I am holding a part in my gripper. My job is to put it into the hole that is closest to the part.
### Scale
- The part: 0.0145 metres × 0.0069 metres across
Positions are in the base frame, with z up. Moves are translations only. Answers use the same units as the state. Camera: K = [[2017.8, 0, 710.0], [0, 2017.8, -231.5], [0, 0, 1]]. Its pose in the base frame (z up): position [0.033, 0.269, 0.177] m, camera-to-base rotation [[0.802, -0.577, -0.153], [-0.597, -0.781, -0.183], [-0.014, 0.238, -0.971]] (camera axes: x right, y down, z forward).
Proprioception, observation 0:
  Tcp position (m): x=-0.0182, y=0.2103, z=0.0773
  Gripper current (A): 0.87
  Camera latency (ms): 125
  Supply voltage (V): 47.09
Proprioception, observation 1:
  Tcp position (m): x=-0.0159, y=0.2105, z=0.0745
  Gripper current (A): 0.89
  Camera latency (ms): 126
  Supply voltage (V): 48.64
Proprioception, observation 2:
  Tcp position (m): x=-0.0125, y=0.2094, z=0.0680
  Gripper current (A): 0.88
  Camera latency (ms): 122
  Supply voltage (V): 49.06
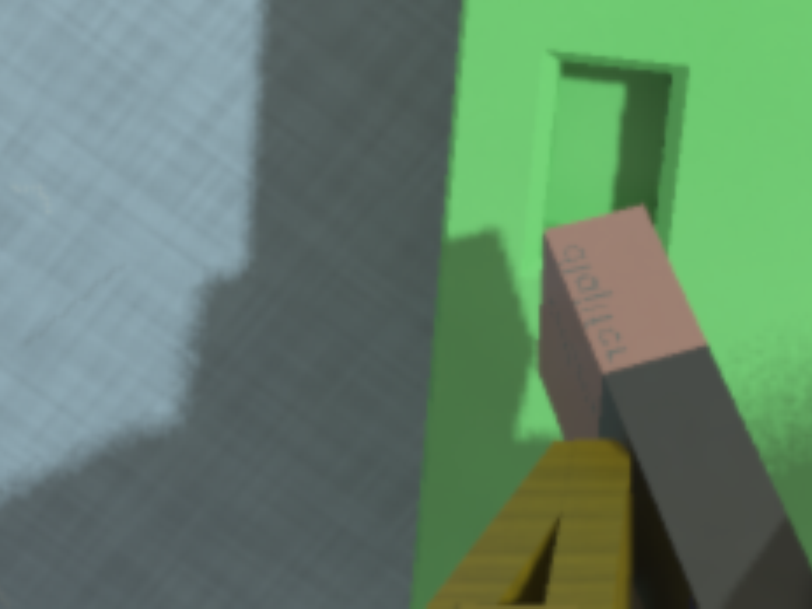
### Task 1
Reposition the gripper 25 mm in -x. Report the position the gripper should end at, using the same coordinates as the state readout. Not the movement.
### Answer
x=-0.0375, y=0.2094, z=0.0680
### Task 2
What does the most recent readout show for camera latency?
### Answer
122 ms
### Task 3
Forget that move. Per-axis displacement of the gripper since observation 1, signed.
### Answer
x=0.0034, y=-0.0011, z=-0.0065
